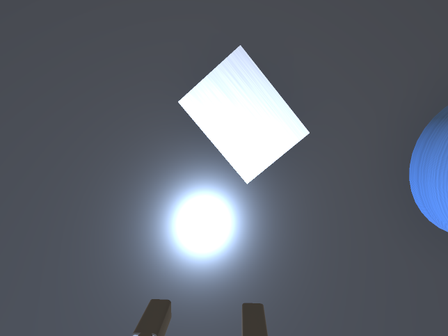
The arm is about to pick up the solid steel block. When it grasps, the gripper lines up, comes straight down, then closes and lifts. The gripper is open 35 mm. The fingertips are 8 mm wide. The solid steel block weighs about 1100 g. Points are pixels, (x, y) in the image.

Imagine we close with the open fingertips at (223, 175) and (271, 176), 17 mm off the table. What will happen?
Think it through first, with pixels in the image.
Way in: clear.
The fingers overlap it by 20 mm from their tips.
They meet a corner or a slope.
That's too steep for friction to hold.
Answer: It slips out as the fingers close.
